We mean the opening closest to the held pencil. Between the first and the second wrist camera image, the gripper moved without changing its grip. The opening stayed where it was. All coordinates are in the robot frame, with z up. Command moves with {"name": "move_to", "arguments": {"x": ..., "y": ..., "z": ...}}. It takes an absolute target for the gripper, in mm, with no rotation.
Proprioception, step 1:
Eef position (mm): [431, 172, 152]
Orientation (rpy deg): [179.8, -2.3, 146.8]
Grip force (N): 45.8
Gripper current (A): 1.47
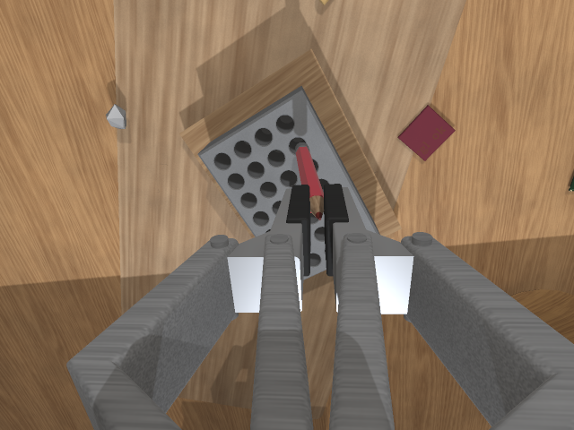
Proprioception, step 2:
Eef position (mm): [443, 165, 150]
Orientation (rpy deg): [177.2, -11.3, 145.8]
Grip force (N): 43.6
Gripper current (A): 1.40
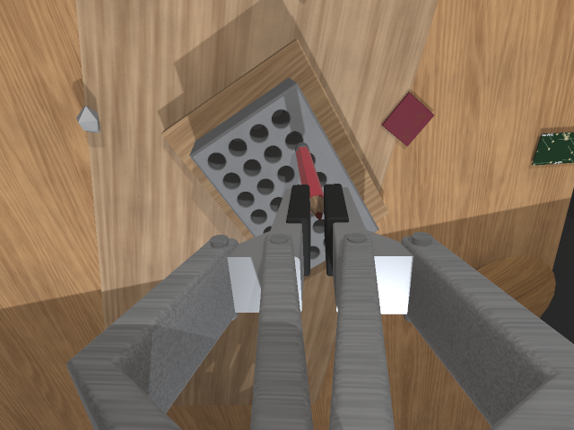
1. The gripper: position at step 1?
[431, 172, 152]
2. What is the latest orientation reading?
[177.2, -11.3, 145.8]
